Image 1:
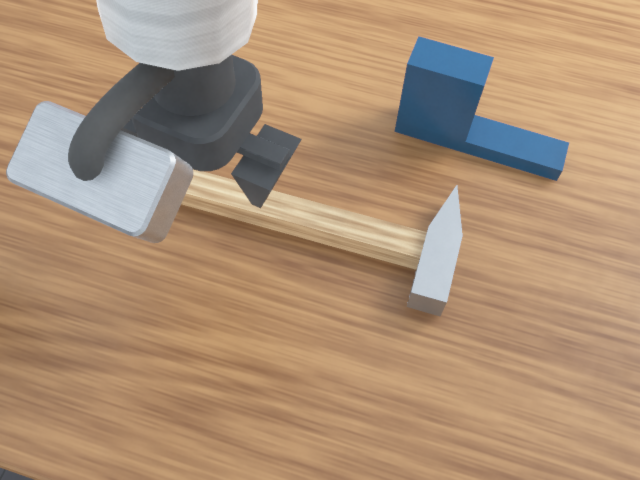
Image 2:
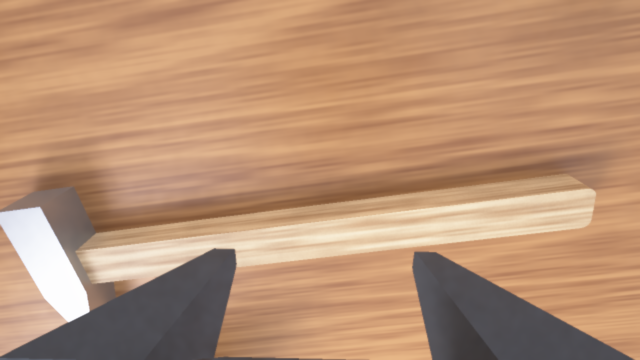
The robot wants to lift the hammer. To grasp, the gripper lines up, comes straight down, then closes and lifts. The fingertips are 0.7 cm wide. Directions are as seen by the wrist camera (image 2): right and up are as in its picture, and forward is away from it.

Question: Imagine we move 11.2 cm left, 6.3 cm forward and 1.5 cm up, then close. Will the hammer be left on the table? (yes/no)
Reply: yes

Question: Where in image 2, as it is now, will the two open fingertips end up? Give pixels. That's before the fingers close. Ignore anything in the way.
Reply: [37, 196] and [147, 198]

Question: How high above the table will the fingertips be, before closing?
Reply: 1.0 cm

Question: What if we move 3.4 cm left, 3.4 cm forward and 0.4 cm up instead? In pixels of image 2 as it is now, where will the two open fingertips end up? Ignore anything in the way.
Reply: [172, 227] and [305, 229]

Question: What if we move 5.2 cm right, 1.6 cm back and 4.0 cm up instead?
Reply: [422, 114] and [633, 116]
